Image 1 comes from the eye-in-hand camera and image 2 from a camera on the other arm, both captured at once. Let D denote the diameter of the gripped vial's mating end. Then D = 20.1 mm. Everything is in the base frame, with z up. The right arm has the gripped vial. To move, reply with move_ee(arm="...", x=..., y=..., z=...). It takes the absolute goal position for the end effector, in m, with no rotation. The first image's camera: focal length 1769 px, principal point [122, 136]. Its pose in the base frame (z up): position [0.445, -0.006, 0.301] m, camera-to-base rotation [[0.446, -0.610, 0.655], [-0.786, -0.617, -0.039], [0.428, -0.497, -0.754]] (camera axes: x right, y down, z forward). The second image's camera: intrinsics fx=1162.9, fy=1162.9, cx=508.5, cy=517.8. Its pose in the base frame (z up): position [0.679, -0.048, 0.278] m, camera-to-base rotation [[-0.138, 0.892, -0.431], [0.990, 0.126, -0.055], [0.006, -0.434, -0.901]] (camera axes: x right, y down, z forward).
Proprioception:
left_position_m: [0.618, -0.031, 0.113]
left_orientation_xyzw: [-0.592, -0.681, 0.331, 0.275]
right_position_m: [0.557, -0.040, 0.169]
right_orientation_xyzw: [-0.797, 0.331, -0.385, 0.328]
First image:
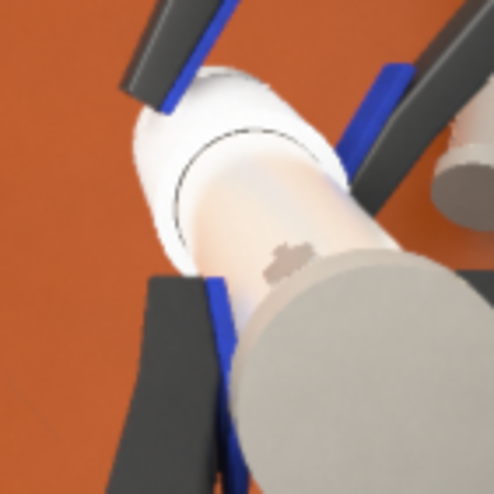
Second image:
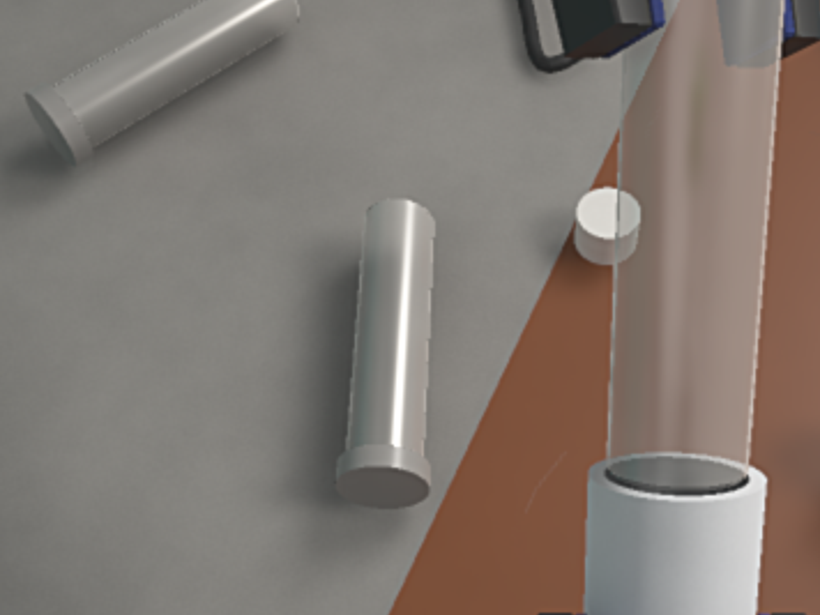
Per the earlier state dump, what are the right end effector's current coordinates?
[0.557, -0.040, 0.169]
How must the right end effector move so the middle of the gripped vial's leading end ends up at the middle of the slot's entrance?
move_ee(arm="right", x=0.557, y=-0.040, z=0.169)
